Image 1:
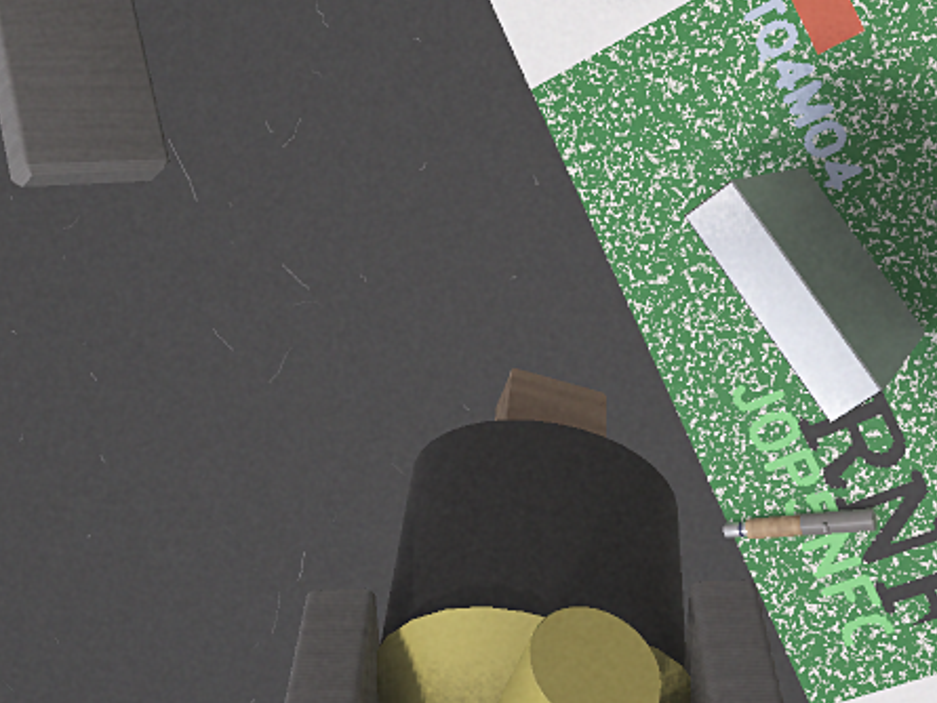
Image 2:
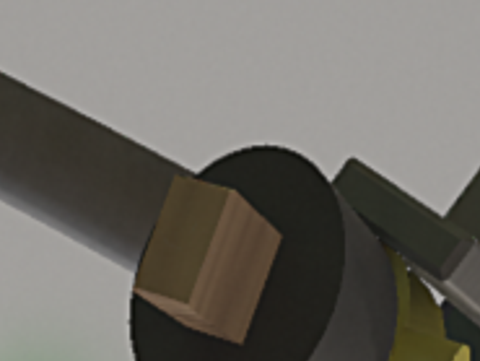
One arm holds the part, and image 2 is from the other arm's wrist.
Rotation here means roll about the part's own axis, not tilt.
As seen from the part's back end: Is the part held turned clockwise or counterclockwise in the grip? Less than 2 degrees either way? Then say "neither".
clockwise
